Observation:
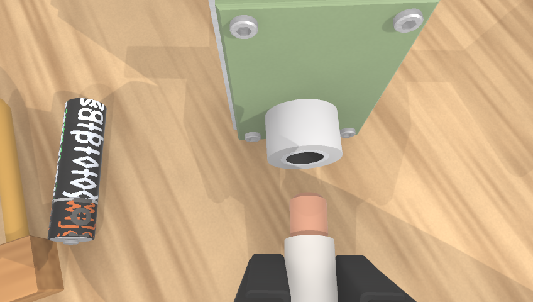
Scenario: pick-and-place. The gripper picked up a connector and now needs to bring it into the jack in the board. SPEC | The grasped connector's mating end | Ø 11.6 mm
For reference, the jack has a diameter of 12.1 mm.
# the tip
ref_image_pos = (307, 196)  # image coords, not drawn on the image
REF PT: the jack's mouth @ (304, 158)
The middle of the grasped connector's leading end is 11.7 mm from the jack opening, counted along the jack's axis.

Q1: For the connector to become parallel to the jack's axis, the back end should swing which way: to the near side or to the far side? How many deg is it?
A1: Far side, 7°
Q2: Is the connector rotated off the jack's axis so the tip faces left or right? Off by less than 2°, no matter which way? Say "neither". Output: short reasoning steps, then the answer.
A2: Tip at (307, 196)
20 mm back along its center line: (309, 261)
If it were straight, that would be at (313, 261)
The difference has a component of 3.6 px left
At about 3.38 px/mm, that's 3.6 / 3.38 = 1.1 mm
Its back end leans asin(1.1 / 20) = 3° that way, so its tip points right
Final answer: Right
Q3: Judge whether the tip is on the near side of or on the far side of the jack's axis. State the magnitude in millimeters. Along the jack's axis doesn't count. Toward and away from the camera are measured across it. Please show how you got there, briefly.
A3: Tip at (307, 196), jack at (304, 158)
Gap along the axis ≈ 11.7 mm
Pushed straight in, it lands at (304, 161)
Its miss has a component of 2.9 px to the far side
Scale that way ≈ 0.94 px/mm
Offset = 2.9 / 0.94 = 3.1 mm
Final answer: Far side, 3.1 mm
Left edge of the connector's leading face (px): (294, 196)
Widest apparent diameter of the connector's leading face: 26 px
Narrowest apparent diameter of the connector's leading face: 8 px
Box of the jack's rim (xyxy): [285, 152, 323, 164]
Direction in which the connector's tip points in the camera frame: [0.02, -0.90, 0.43]
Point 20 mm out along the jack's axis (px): (310, 221)
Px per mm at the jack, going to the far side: 1.0
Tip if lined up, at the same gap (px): (307, 194)
